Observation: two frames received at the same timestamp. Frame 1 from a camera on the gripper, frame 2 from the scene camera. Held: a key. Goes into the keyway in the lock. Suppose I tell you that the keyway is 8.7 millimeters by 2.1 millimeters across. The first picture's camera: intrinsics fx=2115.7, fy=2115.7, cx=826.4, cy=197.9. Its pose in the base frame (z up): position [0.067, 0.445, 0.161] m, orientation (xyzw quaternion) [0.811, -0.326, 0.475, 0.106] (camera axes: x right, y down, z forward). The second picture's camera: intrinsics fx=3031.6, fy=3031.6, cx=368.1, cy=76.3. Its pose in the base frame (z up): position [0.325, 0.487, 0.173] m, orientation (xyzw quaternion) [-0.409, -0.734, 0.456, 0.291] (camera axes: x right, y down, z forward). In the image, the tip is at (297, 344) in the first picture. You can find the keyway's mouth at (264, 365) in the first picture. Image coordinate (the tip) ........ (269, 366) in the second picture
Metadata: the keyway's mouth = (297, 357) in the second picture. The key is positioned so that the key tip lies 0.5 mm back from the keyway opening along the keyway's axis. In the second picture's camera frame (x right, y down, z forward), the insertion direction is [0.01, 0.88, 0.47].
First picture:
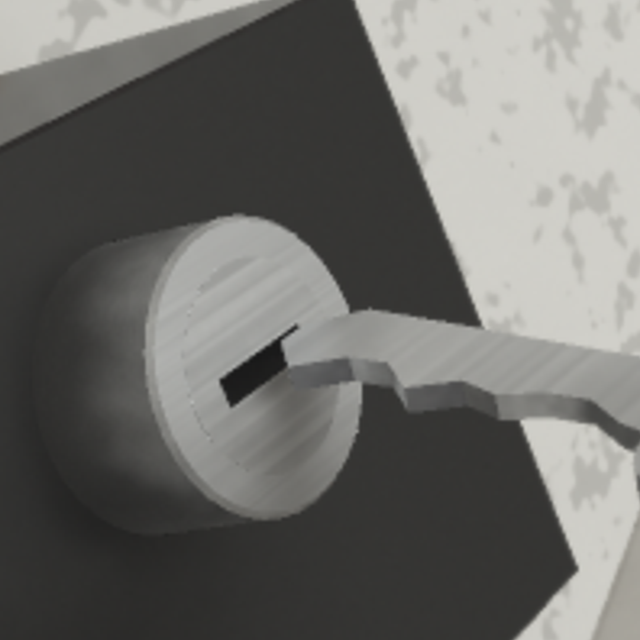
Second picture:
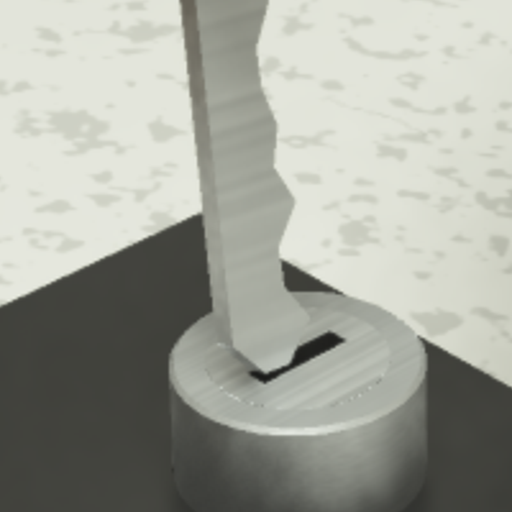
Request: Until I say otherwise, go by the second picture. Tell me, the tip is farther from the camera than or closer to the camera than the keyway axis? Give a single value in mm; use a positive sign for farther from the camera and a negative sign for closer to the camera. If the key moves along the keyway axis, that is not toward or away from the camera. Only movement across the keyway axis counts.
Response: -2
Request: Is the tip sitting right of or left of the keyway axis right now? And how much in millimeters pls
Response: 2 mm left
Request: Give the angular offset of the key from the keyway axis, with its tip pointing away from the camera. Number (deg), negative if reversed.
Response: -16
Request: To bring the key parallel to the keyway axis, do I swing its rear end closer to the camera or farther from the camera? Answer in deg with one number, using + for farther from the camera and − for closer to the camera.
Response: -16
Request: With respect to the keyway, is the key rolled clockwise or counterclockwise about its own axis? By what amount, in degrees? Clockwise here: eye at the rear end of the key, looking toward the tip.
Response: 3° counterclockwise
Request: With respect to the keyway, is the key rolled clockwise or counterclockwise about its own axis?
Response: counterclockwise
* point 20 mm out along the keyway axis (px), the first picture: (509, 320)
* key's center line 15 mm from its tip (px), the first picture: (474, 377)
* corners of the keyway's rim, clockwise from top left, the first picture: (217, 380), (297, 323), (308, 350), (230, 409)
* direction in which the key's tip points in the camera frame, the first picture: [-0.87, -0.11, 0.47]
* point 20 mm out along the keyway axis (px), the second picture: (291, 133)
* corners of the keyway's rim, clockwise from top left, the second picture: (246, 373), (329, 330), (347, 341), (264, 384)
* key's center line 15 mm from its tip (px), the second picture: (249, 179)
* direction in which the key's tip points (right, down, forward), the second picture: [0.09, 0.97, 0.21]
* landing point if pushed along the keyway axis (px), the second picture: (269, 372)
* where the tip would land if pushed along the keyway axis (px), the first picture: (290, 345)
